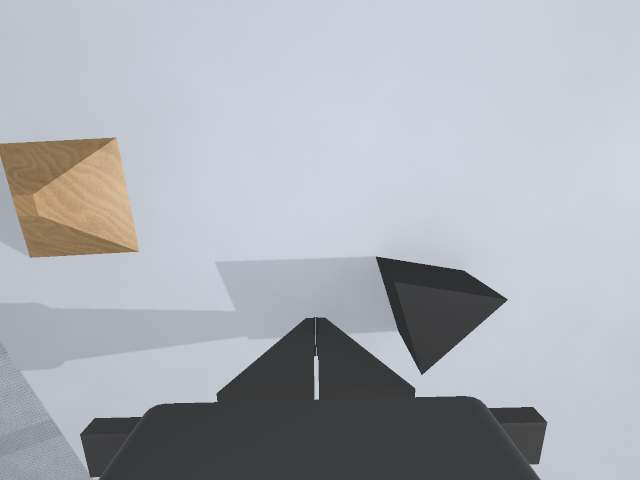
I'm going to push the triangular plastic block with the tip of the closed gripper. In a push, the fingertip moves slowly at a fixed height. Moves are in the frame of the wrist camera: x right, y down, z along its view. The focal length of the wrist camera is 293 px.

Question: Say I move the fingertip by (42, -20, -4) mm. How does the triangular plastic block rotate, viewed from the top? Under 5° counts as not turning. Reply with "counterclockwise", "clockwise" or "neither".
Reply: clockwise
